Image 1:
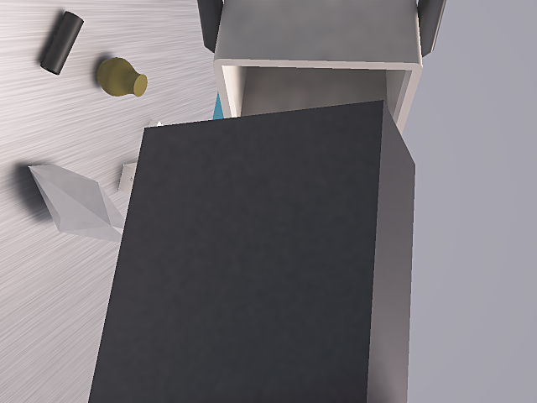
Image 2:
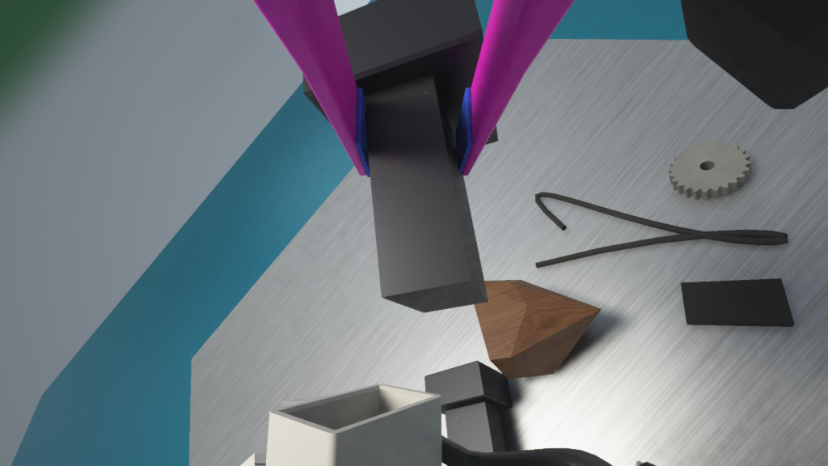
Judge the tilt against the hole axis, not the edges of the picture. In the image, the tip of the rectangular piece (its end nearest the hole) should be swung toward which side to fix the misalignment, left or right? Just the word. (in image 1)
left
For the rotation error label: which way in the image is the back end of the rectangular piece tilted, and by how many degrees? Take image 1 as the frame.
Left, 2.4°
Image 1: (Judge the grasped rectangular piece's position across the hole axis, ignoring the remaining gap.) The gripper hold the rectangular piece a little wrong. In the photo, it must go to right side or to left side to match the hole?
Right side
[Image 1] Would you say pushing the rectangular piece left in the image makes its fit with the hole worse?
Yes
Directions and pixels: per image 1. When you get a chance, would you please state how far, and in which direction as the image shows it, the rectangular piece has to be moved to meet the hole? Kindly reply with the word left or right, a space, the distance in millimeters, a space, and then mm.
right 6 mm
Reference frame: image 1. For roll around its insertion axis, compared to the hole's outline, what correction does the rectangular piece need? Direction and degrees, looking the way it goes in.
Clockwise 21.9°
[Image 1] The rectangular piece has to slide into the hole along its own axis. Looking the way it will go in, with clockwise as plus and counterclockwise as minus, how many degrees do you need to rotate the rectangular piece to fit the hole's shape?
+21.9°
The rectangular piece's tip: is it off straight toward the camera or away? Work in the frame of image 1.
Toward, by 11.5°.
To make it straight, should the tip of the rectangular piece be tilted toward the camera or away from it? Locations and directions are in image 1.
The tip should be tilted 11.5° away from the camera.
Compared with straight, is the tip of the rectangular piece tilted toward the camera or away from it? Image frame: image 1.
The tip is tilted 11.5° toward the camera.
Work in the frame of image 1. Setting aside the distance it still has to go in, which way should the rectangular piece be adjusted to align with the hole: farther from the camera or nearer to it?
Farther
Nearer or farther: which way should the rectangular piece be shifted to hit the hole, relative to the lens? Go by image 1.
Farther
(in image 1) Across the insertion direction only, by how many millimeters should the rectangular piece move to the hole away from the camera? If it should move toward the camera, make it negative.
+25 mm
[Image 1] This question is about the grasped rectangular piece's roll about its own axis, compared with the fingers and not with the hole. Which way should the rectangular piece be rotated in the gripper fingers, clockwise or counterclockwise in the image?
Counterclockwise
